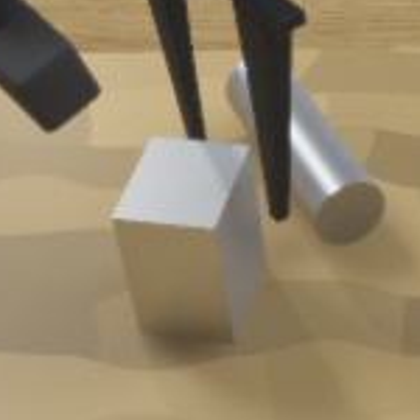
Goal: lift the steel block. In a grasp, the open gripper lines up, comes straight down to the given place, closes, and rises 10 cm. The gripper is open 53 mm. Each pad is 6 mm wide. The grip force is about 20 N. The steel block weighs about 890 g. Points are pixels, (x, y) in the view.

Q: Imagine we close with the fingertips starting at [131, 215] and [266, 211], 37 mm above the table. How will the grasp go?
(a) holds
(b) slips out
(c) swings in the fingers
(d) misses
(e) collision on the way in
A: a
